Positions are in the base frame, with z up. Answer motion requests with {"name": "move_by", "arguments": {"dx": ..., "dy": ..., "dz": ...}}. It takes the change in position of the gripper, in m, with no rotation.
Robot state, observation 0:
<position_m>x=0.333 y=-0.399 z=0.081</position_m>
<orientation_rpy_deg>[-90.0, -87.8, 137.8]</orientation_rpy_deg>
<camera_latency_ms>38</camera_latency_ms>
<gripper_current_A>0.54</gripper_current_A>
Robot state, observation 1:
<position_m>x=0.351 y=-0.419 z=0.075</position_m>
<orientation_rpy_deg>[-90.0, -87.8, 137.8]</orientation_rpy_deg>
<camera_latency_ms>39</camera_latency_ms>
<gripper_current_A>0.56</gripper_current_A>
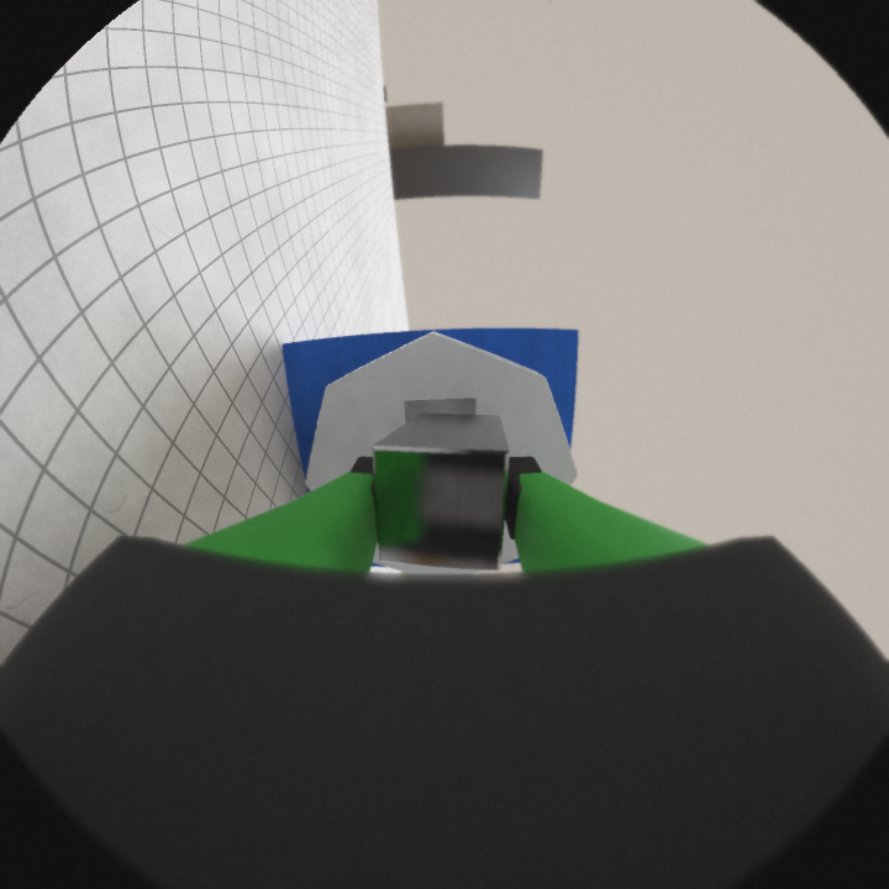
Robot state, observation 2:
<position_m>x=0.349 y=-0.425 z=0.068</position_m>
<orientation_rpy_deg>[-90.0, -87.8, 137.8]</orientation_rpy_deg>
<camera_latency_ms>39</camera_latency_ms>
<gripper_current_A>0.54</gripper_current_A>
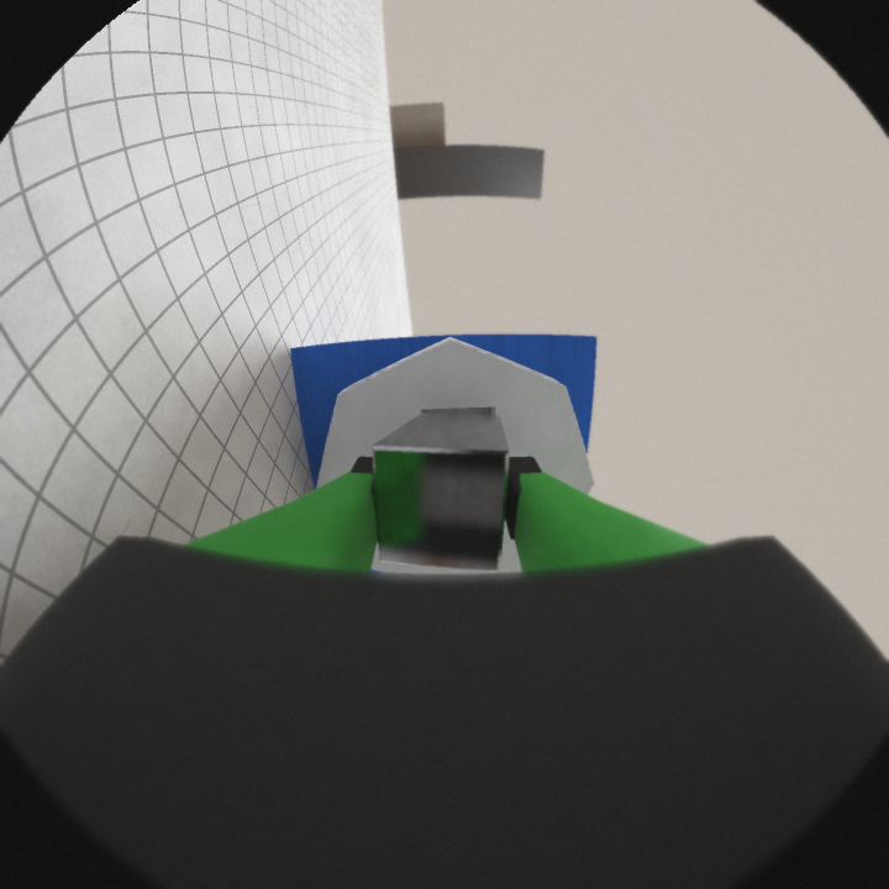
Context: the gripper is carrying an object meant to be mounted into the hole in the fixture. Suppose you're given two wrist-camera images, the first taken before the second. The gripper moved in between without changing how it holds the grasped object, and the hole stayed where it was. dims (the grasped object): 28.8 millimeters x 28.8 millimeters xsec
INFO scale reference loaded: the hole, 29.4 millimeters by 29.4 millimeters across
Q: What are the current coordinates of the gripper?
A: x=0.349 y=-0.425 z=0.068
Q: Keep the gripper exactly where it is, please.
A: {"name": "move_by", "arguments": {"dx": 0.000, "dy": 0.000, "dz": 0.000}}
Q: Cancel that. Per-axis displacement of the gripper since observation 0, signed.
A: x=0.016 y=-0.026 z=-0.013
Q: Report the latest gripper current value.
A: 0.54 A
